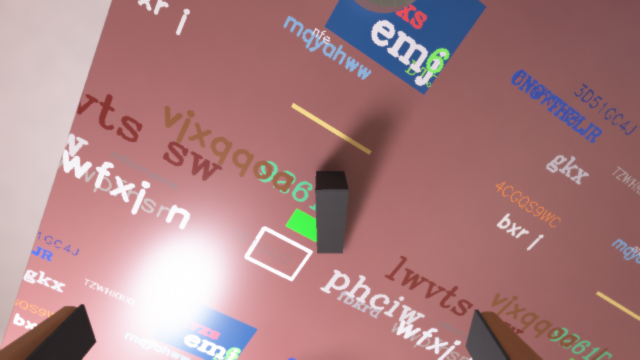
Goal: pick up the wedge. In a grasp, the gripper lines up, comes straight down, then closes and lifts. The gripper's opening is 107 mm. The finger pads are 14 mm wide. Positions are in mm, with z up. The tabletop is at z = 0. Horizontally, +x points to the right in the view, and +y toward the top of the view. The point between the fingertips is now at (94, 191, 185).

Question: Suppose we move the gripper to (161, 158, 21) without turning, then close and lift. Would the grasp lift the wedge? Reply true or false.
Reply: false

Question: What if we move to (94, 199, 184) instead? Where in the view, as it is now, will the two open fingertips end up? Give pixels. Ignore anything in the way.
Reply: (83, 298) and (474, 304)

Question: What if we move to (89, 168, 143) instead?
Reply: (161, 286) and (404, 289)

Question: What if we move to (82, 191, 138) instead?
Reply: (140, 236) and (390, 239)

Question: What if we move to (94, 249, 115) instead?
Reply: (170, 89) and (418, 93)

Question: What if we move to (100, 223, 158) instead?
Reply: (139, 180) and (466, 185)
